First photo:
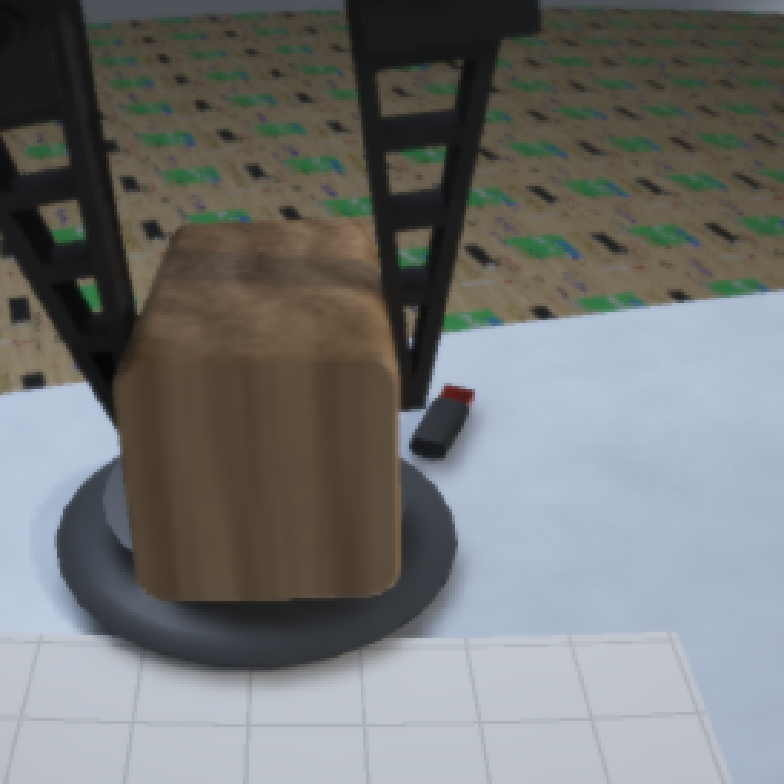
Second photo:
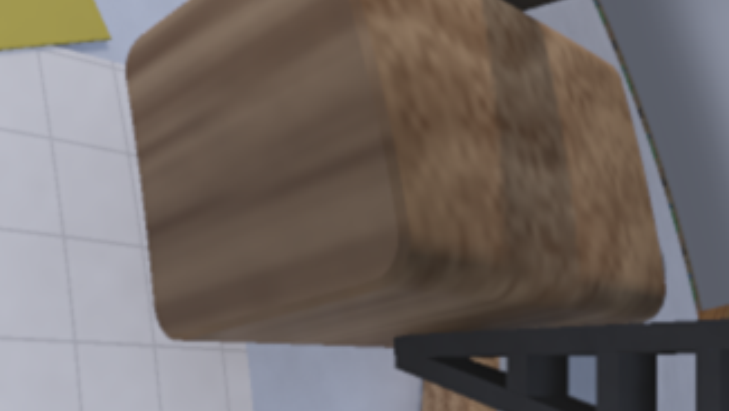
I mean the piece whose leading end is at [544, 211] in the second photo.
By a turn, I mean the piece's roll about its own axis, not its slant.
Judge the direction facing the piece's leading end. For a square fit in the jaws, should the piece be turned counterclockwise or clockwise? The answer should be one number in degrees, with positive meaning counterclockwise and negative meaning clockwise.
7
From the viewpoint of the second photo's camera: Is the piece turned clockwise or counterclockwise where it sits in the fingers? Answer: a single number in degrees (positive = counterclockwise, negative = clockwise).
7
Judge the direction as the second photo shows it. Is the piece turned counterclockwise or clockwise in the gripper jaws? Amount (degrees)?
counterclockwise, 7°
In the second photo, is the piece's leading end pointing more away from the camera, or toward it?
away
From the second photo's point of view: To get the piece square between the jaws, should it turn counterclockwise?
no
